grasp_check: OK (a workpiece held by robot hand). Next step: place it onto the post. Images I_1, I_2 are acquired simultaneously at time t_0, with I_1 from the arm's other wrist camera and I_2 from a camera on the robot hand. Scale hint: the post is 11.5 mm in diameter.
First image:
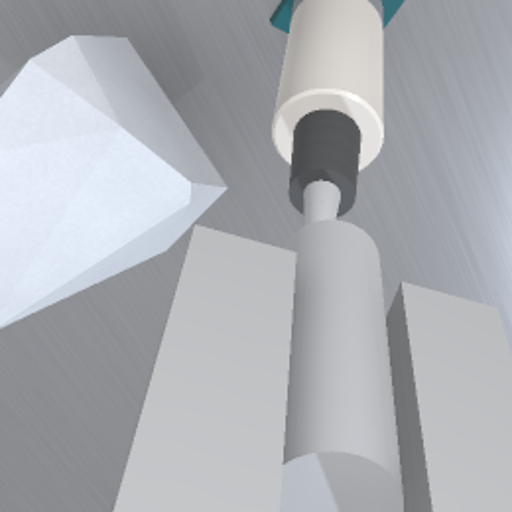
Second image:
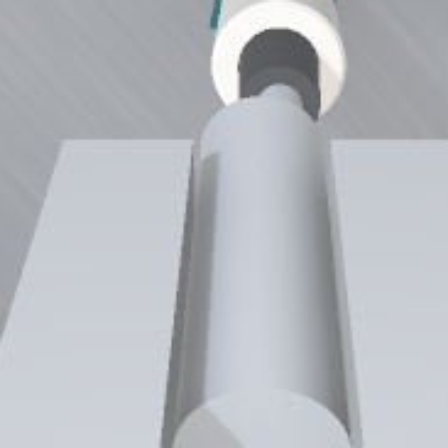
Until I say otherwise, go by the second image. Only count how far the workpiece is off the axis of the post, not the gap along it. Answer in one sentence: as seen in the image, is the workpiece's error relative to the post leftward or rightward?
Its error is leftward.
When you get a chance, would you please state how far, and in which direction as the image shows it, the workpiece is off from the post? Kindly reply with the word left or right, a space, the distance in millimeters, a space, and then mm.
left 2 mm
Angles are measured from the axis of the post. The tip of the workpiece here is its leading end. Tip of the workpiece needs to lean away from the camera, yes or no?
Yes
